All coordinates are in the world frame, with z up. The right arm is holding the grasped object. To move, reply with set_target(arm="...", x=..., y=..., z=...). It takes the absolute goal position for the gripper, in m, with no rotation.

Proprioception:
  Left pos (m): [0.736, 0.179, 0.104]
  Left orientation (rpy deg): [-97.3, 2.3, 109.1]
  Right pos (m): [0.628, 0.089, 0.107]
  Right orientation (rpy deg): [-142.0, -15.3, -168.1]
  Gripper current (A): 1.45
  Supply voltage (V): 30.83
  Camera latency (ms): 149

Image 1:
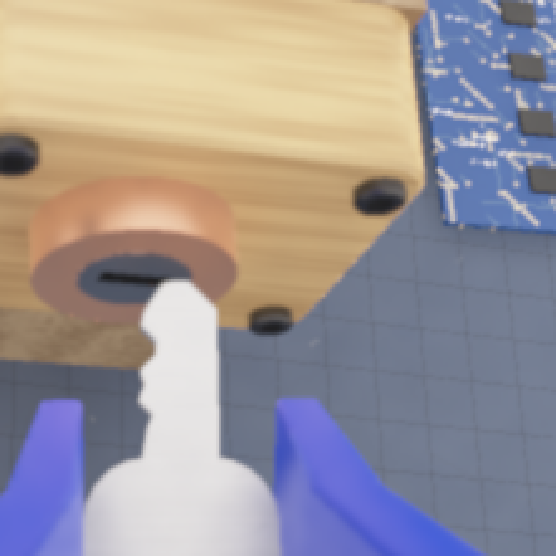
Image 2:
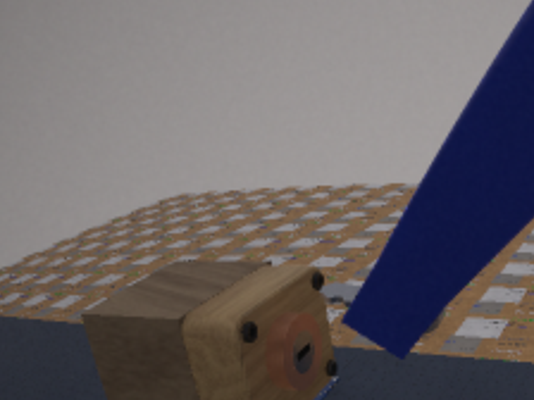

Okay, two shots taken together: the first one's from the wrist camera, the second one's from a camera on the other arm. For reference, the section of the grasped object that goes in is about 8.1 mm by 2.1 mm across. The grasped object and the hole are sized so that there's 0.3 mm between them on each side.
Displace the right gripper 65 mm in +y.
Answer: set_target(arm="right", x=0.628, y=0.154, z=0.107)
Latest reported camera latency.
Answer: 149 ms
